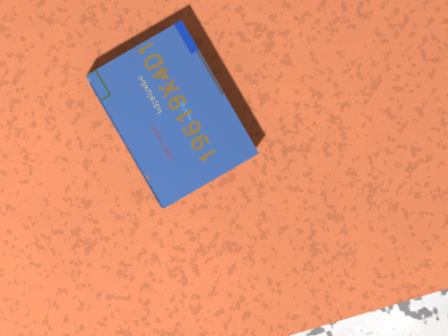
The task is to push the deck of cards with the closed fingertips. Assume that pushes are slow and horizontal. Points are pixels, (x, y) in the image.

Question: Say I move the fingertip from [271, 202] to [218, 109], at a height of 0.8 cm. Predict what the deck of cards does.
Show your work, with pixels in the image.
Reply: In the image, it goes mostly up.
The center of mass is at [170, 114].
The push's line passes right of the center of mass.
Pushing up, right of the center of mass, turns it counterclockwise.
Answer: It slides, and turns counterclockwise by about 25° (seen from above).
